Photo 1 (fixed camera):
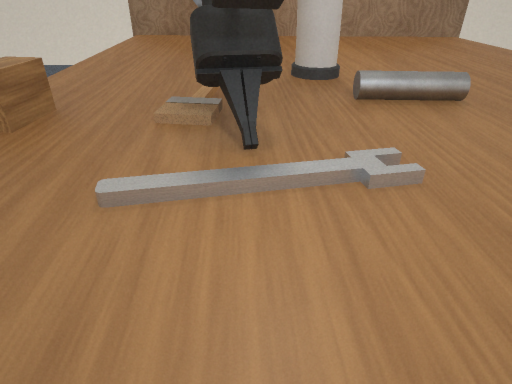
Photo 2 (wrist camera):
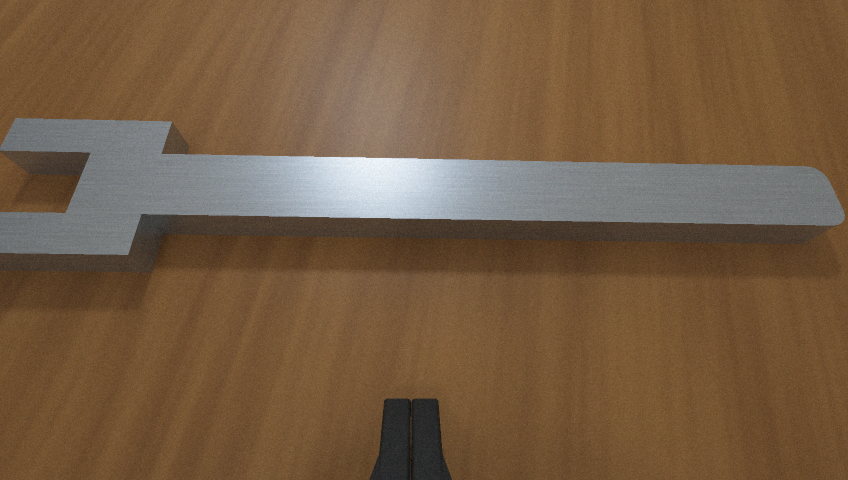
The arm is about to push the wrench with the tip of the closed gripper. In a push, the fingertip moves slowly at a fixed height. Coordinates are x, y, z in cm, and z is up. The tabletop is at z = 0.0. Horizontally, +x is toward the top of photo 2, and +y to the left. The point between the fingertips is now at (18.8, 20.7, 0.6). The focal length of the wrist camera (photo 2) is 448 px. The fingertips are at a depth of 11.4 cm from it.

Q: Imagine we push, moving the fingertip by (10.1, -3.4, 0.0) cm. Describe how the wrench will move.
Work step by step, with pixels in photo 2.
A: The push goes from (411, 416) to (510, 113).
In photo 2, it goes mostly up.
The center of mass is at (379, 198).
The push's line passes right of the center of mass.
Pushing up, right of the center of mass, turns it counterclockwise.
Answer: It slides, and turns counterclockwise by about 20° (seen from above).
